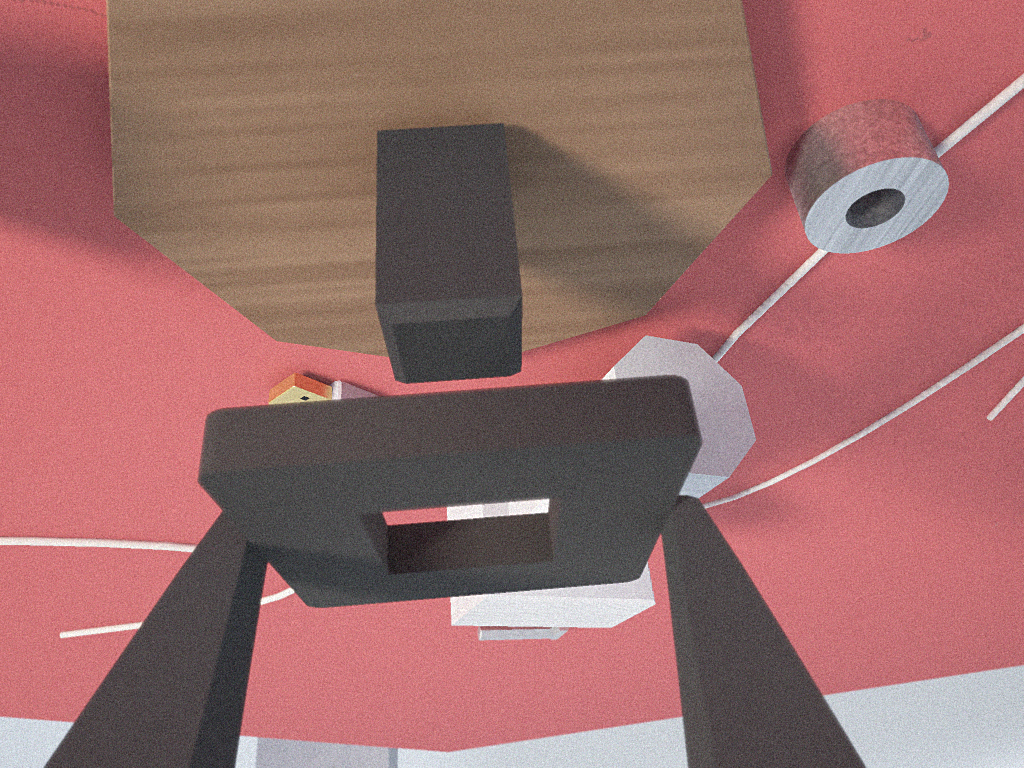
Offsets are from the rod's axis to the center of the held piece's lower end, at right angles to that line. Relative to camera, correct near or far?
Near
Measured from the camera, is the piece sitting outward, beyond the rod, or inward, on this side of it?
Outward
